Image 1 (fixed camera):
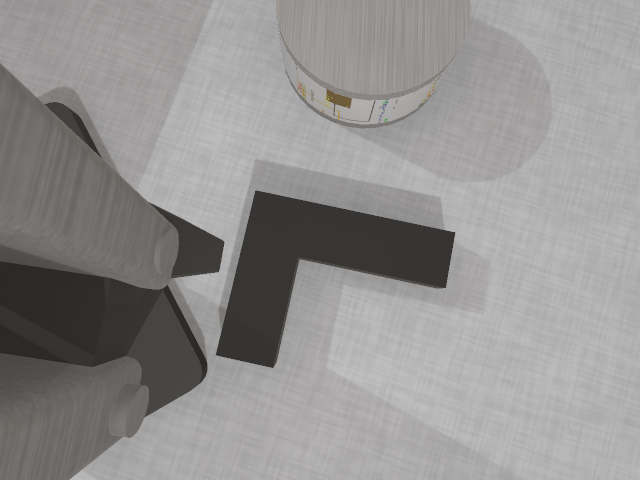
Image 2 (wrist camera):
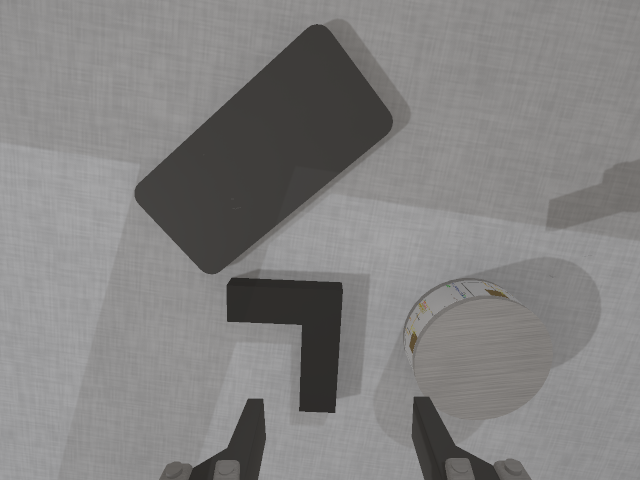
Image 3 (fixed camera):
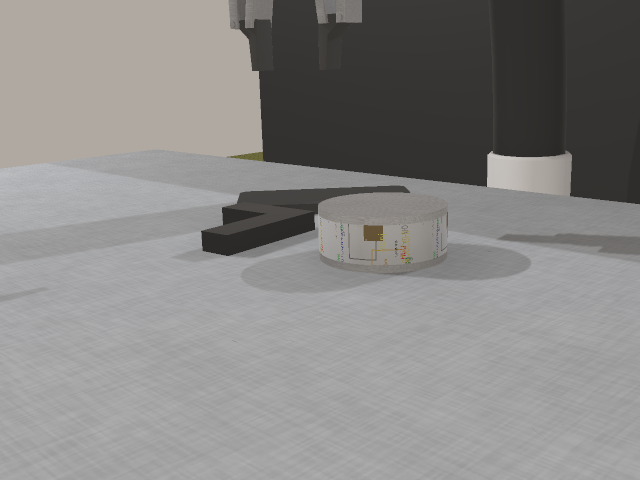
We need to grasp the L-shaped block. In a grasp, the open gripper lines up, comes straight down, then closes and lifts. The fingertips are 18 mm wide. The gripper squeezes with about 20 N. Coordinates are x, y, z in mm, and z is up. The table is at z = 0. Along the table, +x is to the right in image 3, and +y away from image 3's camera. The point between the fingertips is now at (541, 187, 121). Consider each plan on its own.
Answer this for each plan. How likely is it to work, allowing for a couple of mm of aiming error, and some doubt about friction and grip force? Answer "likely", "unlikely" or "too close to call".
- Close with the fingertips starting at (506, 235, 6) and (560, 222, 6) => unlikely
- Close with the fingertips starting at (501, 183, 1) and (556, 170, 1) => too close to call
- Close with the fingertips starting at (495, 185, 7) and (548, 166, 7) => likely
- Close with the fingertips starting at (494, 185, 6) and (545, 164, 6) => likely
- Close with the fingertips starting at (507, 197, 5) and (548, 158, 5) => unlikely
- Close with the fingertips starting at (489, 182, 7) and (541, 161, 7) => likely
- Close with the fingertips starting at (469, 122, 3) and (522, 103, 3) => unlikely
